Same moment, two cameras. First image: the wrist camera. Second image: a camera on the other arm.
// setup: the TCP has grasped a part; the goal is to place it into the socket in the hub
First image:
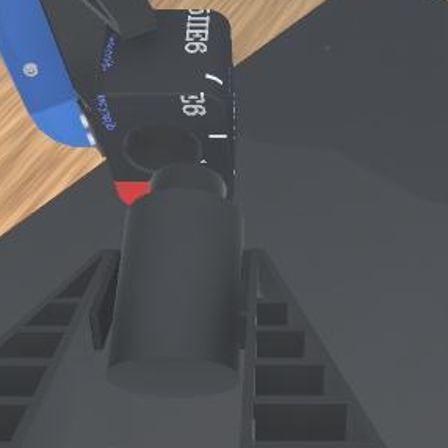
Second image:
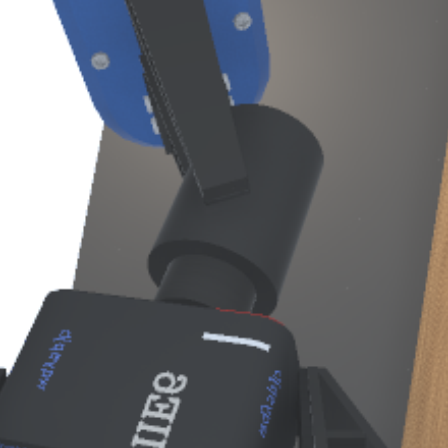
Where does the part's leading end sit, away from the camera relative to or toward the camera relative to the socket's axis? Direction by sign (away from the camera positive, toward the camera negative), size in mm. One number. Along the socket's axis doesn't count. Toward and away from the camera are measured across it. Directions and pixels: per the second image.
5.4
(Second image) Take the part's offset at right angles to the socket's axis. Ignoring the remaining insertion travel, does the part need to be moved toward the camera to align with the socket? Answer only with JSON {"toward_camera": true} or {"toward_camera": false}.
{"toward_camera": true}
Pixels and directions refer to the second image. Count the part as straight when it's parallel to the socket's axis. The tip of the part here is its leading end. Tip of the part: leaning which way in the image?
Left
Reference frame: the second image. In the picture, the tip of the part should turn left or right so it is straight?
right
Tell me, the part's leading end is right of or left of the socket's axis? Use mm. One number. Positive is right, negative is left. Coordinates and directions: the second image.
4.0
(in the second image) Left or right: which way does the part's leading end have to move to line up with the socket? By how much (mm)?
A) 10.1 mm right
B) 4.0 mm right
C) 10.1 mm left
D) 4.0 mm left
D
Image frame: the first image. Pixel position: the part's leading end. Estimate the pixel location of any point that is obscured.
(188, 184)
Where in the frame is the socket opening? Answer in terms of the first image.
(162, 151)
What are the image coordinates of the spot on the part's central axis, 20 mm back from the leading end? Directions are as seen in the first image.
(182, 261)
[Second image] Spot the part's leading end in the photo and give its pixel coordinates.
(195, 325)
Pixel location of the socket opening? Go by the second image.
(165, 344)
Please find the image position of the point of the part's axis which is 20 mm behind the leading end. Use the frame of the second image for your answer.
(228, 242)
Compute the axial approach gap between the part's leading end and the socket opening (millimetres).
8.6
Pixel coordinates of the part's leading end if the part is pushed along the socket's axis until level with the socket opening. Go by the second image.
(181, 364)
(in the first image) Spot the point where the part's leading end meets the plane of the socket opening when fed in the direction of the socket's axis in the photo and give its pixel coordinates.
(190, 155)
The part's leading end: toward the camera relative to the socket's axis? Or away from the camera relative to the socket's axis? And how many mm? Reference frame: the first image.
0.4 mm away
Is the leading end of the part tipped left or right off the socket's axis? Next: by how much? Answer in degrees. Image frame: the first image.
1 degree left
